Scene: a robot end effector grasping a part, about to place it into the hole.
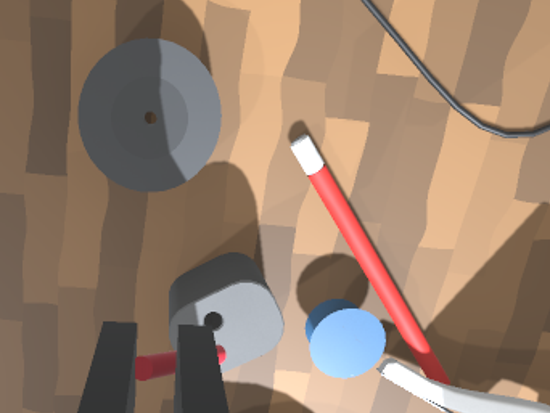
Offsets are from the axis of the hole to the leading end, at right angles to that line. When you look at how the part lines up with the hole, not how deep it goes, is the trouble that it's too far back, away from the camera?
Yes

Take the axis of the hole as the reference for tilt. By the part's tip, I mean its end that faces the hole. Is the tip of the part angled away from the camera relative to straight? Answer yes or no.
yes

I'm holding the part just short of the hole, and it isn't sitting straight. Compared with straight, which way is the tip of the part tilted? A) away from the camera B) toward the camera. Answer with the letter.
A

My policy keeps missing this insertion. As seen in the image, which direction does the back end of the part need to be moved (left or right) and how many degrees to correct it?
Right, 24.4 degrees

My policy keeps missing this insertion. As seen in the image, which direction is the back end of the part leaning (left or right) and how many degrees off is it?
Left, 24.4 degrees

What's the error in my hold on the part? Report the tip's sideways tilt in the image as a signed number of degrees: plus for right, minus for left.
24.4°

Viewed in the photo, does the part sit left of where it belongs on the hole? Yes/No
Yes

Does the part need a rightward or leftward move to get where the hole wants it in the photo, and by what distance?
Rightward, 0.9 mm
